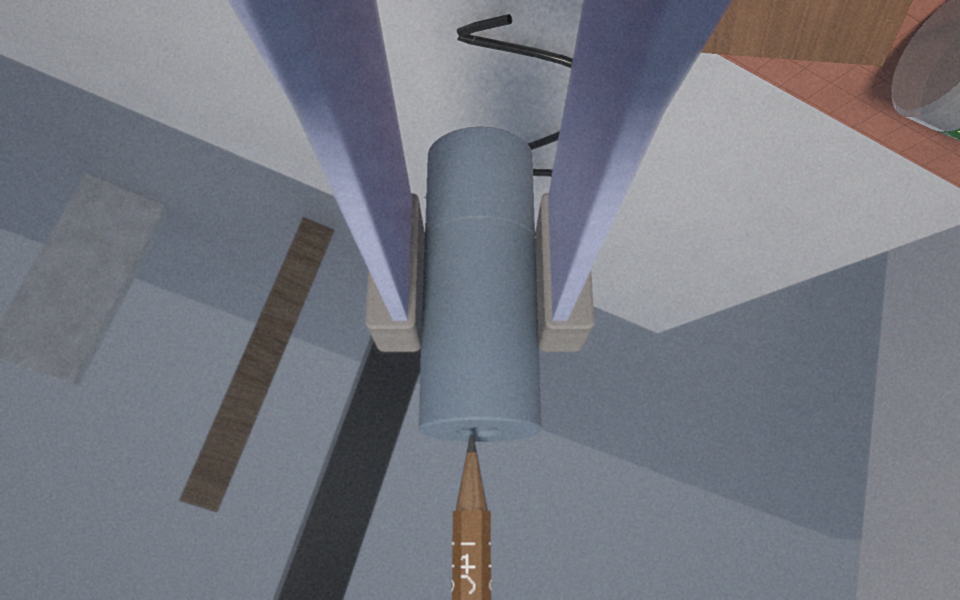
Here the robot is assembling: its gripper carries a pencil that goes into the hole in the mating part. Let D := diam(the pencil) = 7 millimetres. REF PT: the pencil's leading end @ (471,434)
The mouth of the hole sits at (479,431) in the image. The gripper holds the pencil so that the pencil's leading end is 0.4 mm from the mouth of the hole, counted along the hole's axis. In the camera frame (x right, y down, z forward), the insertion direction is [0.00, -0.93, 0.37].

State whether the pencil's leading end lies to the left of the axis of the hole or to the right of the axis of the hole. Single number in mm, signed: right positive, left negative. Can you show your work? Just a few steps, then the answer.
Leading end at (471,434), hole at (479,431)
Gap along the axis ≈ 0.4 mm
Pushed straight in, it lands at (471,432)
Its miss has a component of 8.2 px left
Scale that way ≈ 5.28 px/mm
Offset = 8.2 / 5.28 = 1.6 mm
Answer: -1.6
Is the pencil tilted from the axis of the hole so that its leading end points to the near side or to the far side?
Near side
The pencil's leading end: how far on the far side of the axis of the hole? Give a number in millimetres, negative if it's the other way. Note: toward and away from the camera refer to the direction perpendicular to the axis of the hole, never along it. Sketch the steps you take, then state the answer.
Leading end at (471,434), hole at (479,431)
Gap along the axis ≈ 0.4 mm
Pushed straight in, it lands at (471,432)
Its miss has a component of 0.5 px to the far side
Scale that way ≈ 0.98 px/mm
Offset = 0.5 / 0.98 = 0.5 mm
Answer: 0.5
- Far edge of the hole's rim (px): (479,435)
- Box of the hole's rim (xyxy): [459, 427, 500, 435]
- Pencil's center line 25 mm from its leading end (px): (471,576)
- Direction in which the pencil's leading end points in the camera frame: [0.00, -0.95, 0.32]
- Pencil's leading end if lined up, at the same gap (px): (479,433)
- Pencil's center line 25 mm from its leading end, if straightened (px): (471,576)
